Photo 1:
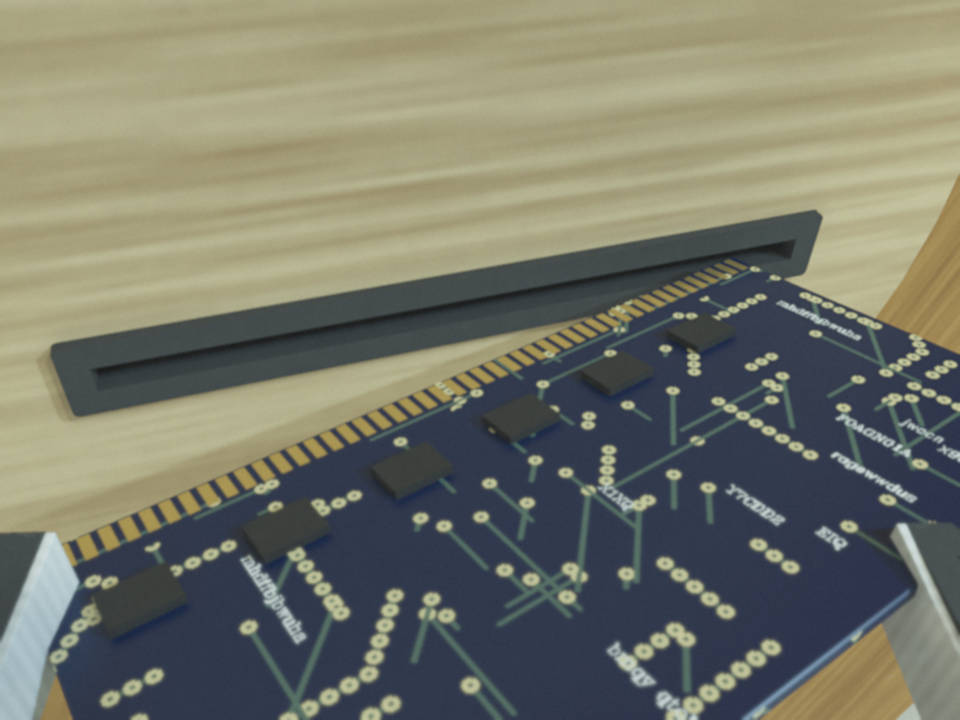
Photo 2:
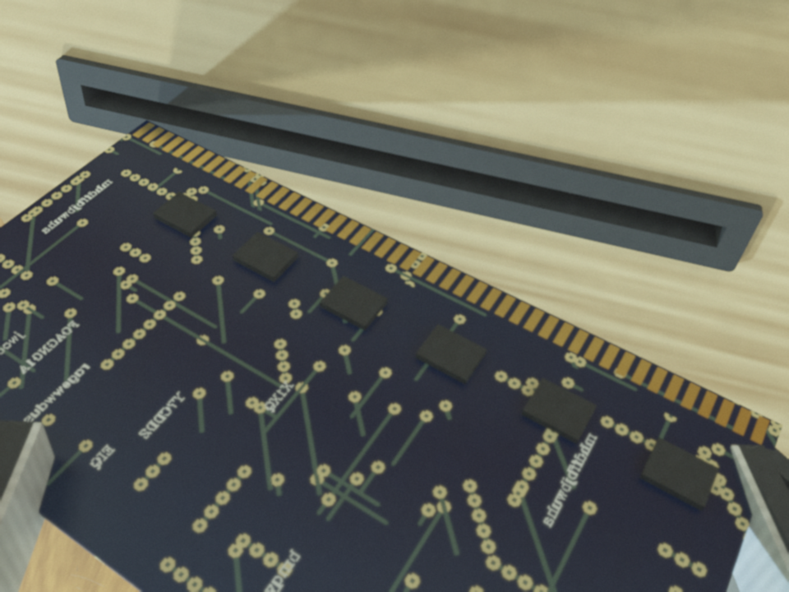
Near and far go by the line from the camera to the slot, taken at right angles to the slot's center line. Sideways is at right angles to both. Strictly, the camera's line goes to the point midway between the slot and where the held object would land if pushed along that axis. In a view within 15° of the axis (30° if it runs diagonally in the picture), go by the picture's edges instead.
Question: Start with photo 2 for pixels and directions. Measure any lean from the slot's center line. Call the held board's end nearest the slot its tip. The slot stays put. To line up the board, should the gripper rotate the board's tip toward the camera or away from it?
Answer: Rotate the tip 14° away from the camera.
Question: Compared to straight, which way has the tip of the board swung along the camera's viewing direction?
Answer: Toward the camera
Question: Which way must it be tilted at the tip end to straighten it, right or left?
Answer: left
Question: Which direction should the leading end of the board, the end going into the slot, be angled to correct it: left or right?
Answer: left
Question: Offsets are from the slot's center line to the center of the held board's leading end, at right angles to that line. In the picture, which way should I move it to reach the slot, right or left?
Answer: left
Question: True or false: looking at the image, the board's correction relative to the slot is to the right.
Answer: False
